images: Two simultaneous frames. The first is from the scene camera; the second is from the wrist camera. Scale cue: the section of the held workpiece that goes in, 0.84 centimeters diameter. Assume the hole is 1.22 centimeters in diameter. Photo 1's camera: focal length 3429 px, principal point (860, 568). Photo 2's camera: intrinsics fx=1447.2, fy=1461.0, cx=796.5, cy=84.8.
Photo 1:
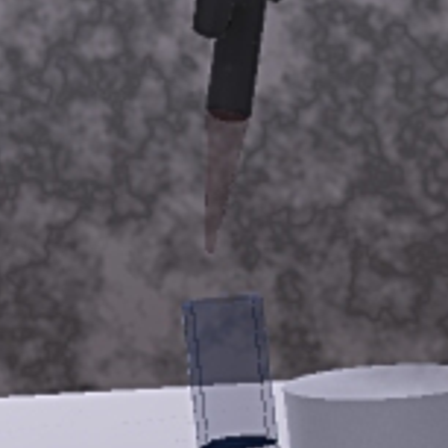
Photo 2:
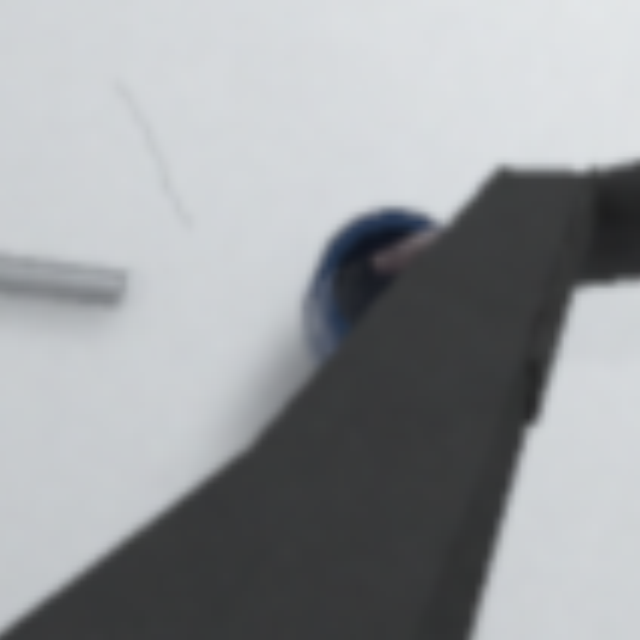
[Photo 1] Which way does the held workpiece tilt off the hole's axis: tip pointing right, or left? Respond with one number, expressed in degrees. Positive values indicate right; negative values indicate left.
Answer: -14

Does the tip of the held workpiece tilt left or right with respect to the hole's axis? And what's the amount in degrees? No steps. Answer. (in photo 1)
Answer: Left, 14°
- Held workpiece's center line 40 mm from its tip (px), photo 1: (235, 58)
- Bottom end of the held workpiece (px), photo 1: (208, 253)
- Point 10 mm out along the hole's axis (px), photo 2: (397, 272)
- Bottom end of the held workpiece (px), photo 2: (383, 263)
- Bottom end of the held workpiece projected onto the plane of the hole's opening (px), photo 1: (214, 301)
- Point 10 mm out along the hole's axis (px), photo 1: (216, 250)
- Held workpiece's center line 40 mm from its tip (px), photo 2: (605, 226)
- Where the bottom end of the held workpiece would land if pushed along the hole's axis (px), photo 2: (379, 273)
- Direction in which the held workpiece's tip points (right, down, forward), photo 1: [-0.11, 0.98, -0.15]
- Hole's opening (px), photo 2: (392, 282)
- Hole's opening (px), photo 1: (222, 300)

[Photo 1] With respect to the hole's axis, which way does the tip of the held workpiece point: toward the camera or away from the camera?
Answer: Toward

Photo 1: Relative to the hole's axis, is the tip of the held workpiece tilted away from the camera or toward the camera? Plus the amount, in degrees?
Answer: Toward, 18°

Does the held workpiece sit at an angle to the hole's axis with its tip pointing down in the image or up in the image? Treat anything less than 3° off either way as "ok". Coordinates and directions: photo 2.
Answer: ok
